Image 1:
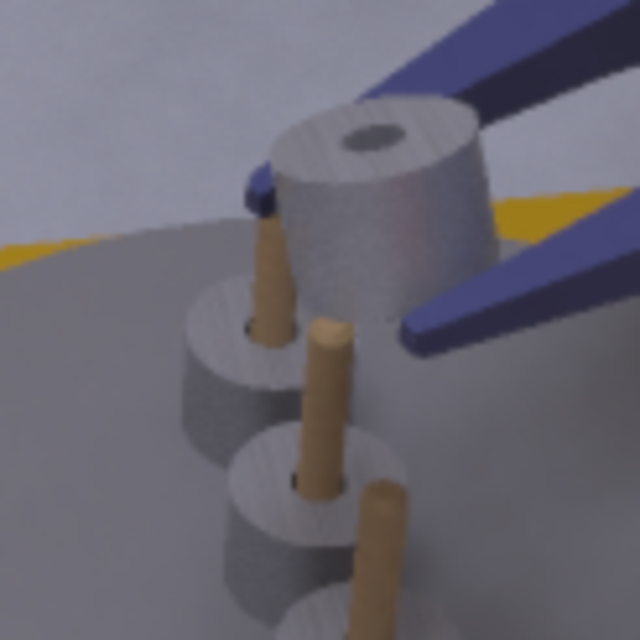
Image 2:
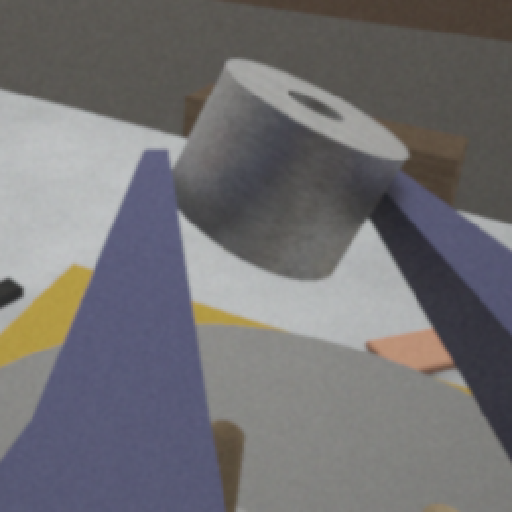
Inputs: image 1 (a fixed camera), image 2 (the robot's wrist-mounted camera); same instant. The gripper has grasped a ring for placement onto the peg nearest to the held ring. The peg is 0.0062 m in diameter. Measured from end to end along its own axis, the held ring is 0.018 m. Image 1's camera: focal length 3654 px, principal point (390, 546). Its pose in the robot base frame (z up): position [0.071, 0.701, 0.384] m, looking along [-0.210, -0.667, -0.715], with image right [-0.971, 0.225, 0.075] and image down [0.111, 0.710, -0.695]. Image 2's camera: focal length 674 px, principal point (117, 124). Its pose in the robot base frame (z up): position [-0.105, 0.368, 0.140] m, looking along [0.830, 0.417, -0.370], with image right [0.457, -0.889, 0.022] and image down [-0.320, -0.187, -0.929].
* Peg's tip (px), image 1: (385, 489)
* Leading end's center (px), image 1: (398, 277)
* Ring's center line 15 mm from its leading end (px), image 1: (377, 162)
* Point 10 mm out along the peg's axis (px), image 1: (391, 432)
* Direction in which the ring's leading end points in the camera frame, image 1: [0.17, 0.86, 0.48]
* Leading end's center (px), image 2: (249, 220)
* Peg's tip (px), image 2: (225, 429)
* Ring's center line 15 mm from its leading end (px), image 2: (303, 126)
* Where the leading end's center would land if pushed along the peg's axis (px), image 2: (227, 423)
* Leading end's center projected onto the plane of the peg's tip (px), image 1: (376, 490)
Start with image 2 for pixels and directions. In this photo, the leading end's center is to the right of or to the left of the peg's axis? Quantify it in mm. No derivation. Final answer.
Right, 0.3 mm
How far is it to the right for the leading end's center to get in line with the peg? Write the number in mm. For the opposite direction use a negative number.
-0.3
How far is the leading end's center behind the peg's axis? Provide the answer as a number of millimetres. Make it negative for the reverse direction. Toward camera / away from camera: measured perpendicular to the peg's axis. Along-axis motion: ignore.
1.1
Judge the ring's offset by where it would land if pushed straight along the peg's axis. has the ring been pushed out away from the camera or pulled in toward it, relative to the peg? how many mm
pushed out away from the camera, 1.1 mm
